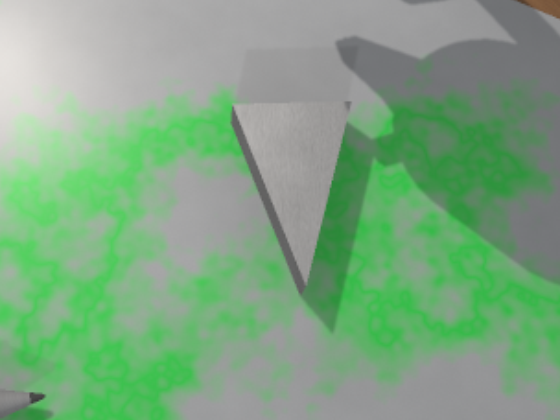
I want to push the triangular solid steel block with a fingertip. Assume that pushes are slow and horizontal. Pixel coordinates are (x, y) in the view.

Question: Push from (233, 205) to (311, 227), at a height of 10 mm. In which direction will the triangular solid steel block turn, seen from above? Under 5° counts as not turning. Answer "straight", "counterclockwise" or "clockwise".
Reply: counterclockwise
